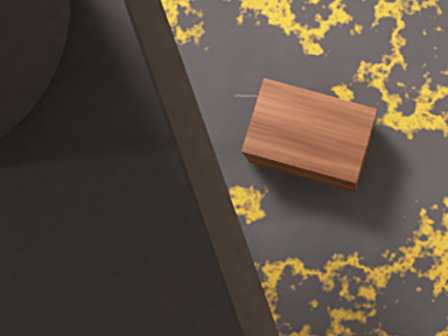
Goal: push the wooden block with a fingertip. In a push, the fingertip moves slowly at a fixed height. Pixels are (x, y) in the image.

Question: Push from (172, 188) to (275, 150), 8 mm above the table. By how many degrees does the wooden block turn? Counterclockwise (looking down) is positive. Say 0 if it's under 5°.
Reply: 0

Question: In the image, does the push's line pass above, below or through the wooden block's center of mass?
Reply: Through it

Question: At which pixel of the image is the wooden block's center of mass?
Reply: (310, 136)

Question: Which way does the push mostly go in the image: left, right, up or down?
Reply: right
